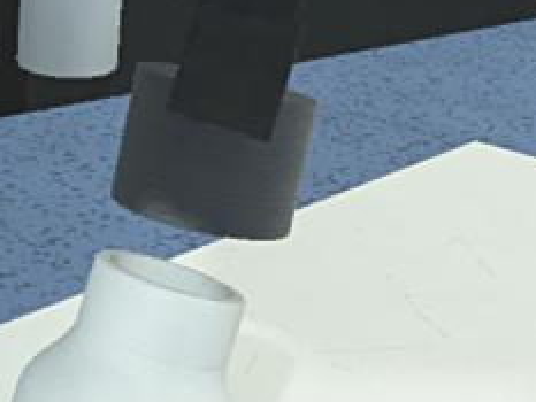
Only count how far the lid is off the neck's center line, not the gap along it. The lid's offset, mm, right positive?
1.7 mm

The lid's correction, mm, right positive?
-1.7 mm

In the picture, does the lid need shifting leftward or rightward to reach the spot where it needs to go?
It needs shifting leftward.

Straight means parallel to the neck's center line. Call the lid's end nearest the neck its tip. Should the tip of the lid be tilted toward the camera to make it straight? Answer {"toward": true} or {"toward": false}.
{"toward": true}

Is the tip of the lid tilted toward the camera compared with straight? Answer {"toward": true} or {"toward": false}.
{"toward": false}

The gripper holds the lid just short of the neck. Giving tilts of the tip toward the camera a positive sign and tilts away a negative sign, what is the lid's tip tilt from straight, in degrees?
-4°

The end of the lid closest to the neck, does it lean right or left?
It leans right.

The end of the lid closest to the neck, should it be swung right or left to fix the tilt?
It should be swung left.

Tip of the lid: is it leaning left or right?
Right.
